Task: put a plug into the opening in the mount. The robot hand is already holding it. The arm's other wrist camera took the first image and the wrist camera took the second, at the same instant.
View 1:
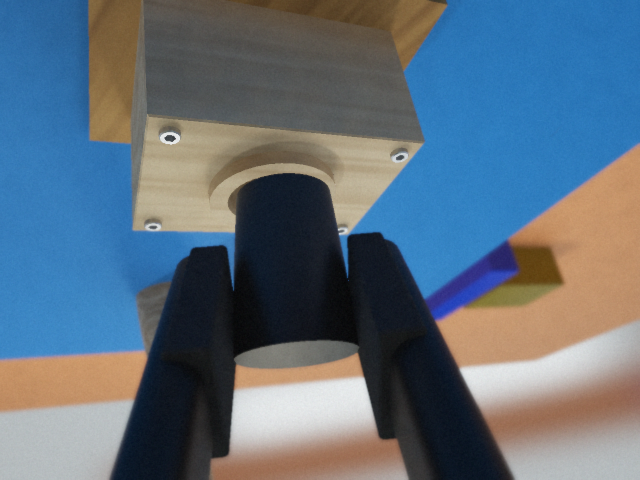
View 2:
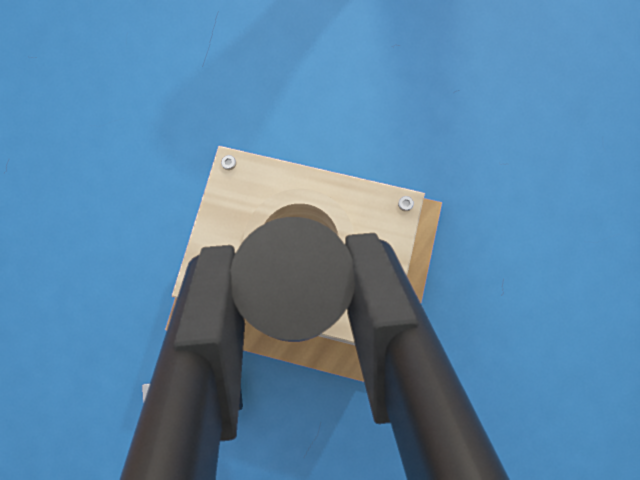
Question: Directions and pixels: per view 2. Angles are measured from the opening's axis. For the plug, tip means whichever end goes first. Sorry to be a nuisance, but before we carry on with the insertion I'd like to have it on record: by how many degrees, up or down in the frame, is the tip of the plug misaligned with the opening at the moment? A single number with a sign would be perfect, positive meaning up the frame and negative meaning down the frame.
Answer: -2.8°
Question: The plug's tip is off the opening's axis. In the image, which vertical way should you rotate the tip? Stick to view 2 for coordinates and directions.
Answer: Up
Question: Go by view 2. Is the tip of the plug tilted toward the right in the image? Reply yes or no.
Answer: no
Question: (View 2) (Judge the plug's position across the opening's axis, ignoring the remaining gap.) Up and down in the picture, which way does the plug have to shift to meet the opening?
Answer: Up
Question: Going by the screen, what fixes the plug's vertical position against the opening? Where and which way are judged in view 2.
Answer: Bring it higher
